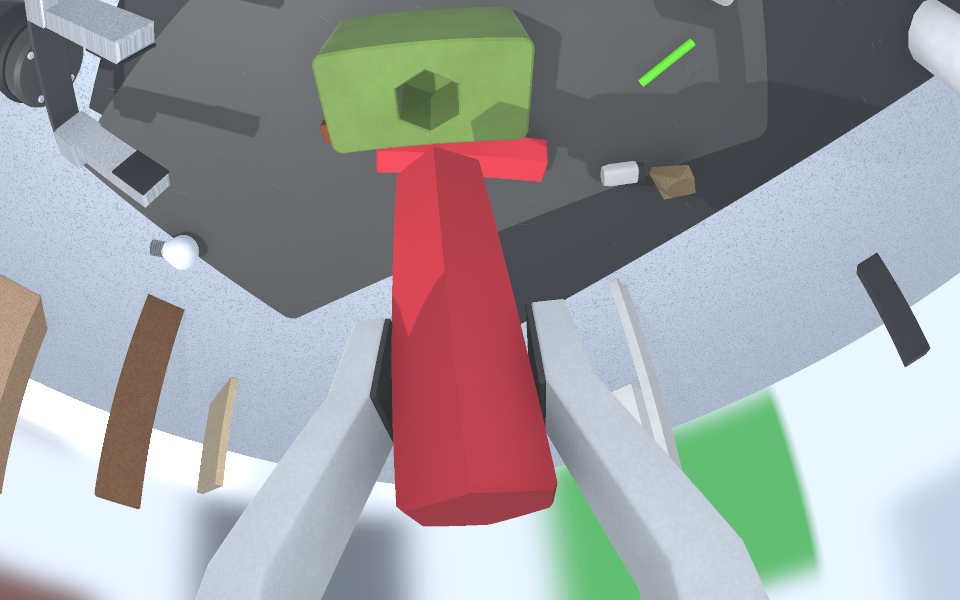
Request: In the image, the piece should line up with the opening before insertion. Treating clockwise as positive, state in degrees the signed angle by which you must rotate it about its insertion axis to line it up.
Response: +6°
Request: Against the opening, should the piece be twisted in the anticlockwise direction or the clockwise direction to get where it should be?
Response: clockwise
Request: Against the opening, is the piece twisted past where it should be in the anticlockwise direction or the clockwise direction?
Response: anticlockwise
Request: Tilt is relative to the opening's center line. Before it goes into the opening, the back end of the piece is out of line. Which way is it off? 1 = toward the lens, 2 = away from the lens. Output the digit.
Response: 1
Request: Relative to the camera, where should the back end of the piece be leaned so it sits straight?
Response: Away from the camera
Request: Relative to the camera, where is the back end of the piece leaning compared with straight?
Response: Toward the camera
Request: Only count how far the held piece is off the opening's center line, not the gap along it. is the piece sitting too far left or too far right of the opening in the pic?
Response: too far right
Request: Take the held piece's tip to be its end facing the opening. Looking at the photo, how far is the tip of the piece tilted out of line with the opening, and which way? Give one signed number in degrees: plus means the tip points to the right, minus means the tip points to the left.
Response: -2°
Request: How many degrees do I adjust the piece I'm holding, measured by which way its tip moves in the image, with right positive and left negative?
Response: 2°
